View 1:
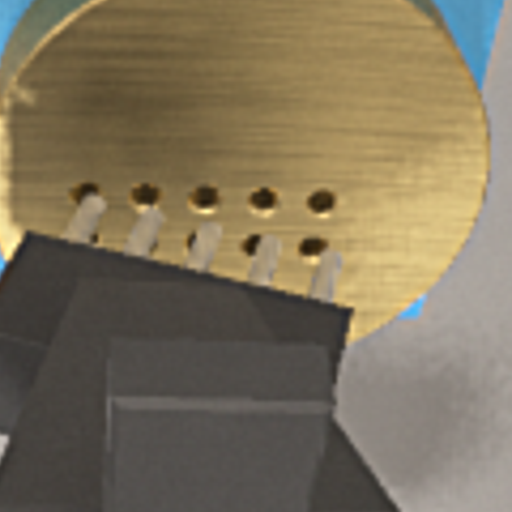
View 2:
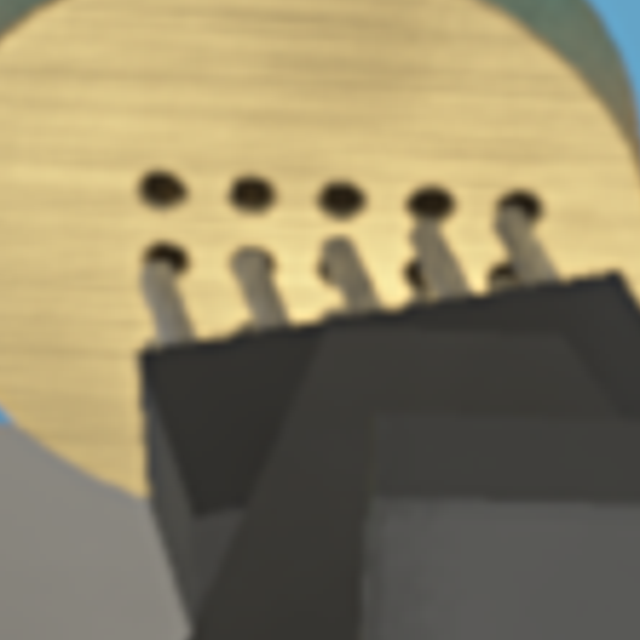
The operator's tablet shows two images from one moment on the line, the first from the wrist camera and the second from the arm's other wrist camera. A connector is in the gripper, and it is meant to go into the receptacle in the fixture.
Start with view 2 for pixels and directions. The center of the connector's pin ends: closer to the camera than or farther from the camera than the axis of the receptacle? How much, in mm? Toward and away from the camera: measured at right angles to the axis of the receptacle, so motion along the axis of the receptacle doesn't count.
0.0 mm
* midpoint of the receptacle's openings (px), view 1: (202, 223)
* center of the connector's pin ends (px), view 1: (208, 254)
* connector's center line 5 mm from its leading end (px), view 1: (198, 277)
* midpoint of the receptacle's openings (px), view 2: (340, 236)
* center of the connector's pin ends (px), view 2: (335, 283)
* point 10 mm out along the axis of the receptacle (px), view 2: (336, 307)
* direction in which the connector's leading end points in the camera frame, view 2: [-0.33, -0.71, 0.62]
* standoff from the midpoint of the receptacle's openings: 6.8 mm
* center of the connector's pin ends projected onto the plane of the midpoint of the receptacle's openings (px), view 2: (338, 236)
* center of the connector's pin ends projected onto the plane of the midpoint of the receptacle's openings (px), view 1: (204, 223)
